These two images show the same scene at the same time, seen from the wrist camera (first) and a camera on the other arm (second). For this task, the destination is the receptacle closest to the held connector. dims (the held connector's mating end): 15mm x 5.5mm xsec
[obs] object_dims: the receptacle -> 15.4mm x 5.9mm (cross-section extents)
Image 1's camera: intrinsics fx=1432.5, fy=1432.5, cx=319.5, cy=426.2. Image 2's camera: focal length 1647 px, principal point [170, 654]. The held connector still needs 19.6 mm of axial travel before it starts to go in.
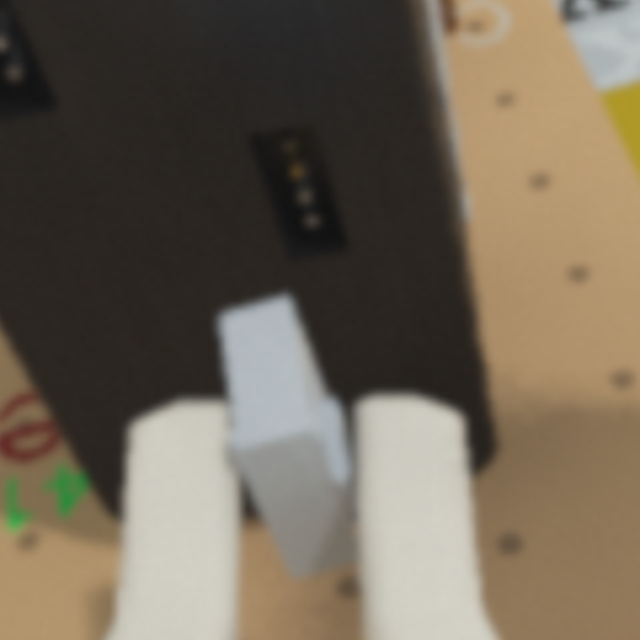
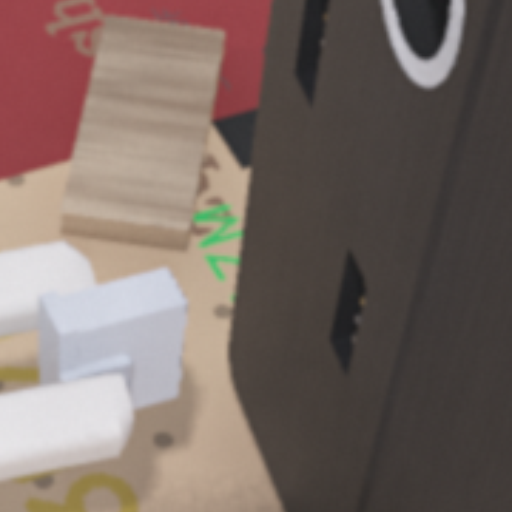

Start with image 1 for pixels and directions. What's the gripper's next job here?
Tilt the held connector's back end 6° left and 3° away from the camera, pivoting on its leading end. Move the held connector 2.3 mm right and 0.7 mm toward the camera. Then slide it straight in.
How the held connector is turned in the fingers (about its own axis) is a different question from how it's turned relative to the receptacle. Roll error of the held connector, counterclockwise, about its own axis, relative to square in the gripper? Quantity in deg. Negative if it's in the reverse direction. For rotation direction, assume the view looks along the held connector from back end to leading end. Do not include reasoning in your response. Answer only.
13
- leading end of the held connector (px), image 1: [279, 366]
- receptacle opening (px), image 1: [301, 195]
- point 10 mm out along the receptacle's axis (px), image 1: [304, 275]
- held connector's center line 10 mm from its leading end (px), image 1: [294, 459]
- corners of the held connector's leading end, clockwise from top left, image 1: [219, 312], [288, 293], [333, 416], [271, 433]
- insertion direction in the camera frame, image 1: [-0.03, -0.77, 0.63]
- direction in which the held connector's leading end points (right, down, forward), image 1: [-0.13, -0.74, 0.66]
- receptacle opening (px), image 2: [347, 314]
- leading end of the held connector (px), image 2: [174, 333]
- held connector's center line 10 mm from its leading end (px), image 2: [90, 356]
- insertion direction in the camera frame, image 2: [0.95, -0.23, 0.19]
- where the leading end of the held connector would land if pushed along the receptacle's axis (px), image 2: [340, 300]
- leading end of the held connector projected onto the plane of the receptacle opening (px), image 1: [275, 202]
